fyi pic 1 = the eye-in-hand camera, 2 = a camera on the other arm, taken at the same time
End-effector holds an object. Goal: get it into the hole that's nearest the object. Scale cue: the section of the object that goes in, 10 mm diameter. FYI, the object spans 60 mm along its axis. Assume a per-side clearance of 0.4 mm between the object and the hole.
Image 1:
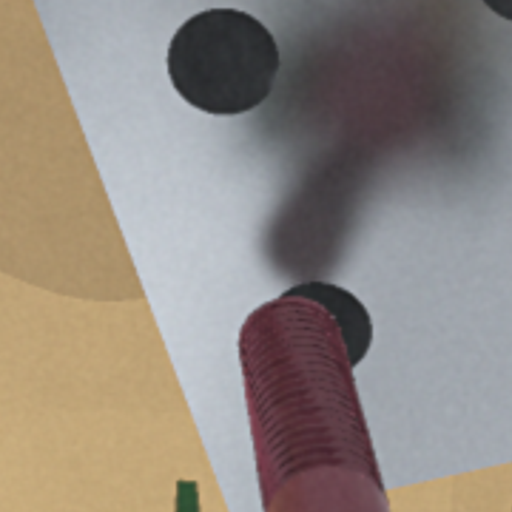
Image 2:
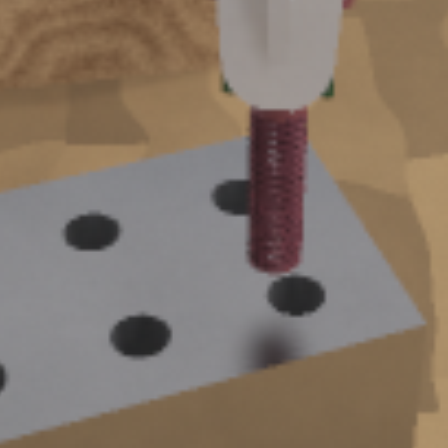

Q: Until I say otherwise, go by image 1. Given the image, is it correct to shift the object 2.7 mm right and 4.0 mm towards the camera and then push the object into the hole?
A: No. That move goes the wrong way. Tilt the object's tail end 9° left, pivoting on its leading end. Move the object 2.7 mm right and 4.0 mm away from the camera. Then push it straight in.
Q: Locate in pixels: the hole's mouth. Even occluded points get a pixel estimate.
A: (318, 330)
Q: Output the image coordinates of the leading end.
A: (289, 340)
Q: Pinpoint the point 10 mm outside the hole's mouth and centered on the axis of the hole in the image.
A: (314, 376)
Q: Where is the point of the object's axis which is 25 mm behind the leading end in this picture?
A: (320, 482)
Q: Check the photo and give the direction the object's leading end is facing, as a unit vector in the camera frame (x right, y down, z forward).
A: [0.04, -0.39, 0.92]
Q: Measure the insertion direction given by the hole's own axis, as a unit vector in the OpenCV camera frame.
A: [0.19, -0.37, 0.91]
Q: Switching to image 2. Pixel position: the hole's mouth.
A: (295, 295)
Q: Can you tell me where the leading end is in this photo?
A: (274, 259)
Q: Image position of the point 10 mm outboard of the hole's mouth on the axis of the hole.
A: (296, 254)
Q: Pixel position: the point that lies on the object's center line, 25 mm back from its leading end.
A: (277, 136)
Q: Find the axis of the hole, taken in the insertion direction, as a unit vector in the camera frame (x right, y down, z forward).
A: [-0.04, 0.72, 0.69]
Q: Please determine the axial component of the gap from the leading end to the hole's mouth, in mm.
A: 11.1 mm
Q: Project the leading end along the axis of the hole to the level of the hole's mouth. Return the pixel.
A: (273, 304)
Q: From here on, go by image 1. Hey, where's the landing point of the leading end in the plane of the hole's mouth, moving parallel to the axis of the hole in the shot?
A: (294, 291)
